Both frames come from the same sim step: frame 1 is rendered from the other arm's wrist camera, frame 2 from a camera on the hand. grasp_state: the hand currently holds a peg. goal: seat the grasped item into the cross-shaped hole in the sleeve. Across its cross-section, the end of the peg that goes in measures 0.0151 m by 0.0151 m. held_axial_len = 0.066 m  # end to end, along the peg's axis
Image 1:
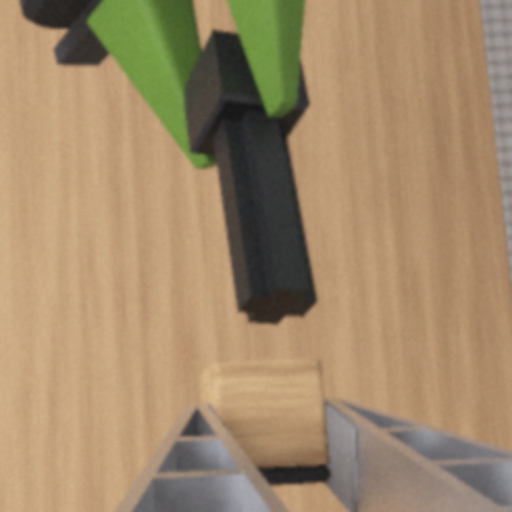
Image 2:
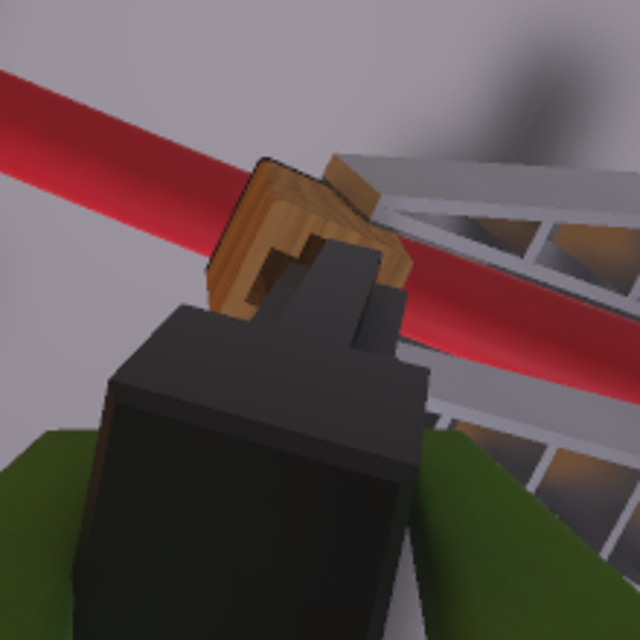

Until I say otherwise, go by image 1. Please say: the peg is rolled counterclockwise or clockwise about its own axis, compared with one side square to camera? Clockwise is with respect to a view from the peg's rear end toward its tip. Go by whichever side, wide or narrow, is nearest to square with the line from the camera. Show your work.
Across its tip, its midline runs from (244,304) to (310,309)
Square to the camera, that would run from (241,312) to (314,300)
So it's rolled about 28° counterclockwise
Answer: Counterclockwise
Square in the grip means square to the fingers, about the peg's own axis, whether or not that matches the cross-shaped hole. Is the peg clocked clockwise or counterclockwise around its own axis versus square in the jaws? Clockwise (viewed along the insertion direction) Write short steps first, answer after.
Across its tip, its midline runs from (244,304) to (310,309)
Square in the fingers, that would run from (247,300) to (306,312)
So it's rolled about 11° clockwise
Answer: Clockwise
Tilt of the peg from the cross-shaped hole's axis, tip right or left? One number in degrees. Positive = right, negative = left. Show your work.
Tip at (277,306)
50 mm back along its center line: (246,117)
If it were straight, that would be at (260,80)
The difference has a component of 16.3 px left
At about 4.53 px/mm, that's 16.3 / 4.53 = 3.6 mm
Its rear end leans asin(3.6 / 50) = 4° that way, so its tip points right
Answer: 4
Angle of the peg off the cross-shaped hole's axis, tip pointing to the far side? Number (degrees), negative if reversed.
-17
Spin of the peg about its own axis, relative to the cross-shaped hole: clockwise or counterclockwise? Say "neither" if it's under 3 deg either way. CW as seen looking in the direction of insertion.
Counterclockwise
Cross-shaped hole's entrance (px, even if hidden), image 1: (257,367)
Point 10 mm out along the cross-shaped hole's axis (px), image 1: (254,320)
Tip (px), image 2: (343,302)
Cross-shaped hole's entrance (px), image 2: (312,297)
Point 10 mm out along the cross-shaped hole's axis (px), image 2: (322,328)
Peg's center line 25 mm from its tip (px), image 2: (315,369)
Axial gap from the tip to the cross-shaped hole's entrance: 12.6 mm
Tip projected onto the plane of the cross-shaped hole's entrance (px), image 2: (328,266)
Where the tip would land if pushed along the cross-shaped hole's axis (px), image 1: (282,366)
